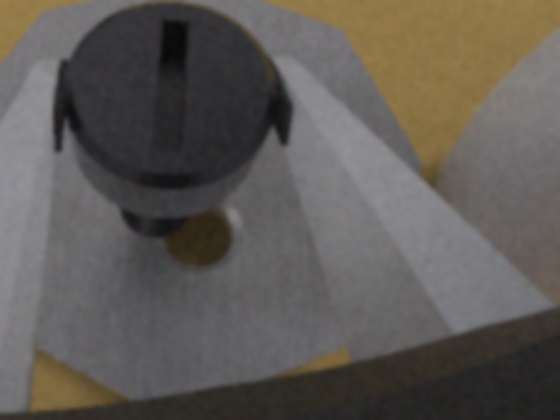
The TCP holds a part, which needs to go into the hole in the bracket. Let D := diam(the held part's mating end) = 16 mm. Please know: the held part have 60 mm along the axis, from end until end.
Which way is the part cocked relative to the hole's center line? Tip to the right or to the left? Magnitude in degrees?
1° left
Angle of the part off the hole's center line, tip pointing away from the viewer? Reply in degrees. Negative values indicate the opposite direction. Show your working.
Tip at [155, 206]
50 mm back along its center line: [167, 112]
If it were straight, that would be at [166, 91]
The difference has a component of 19.7 px toward the viewer
At about 5.61 px/mm, that's 19.7 / 5.61 = 3.5 mm
Its top leans asin(3.5 / 50) = 4° that way, so its tip points away from the viewer
Final answer: 4
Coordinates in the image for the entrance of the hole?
[199, 231]
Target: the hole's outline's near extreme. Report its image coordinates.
[193, 264]
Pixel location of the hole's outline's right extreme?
[234, 237]
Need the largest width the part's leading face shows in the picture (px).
66
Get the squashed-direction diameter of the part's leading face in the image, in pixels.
60
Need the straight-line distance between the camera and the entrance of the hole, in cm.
15.7 cm
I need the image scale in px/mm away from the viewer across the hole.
3.8
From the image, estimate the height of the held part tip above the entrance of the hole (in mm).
14.7
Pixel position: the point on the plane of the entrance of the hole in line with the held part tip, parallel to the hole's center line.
[153, 227]
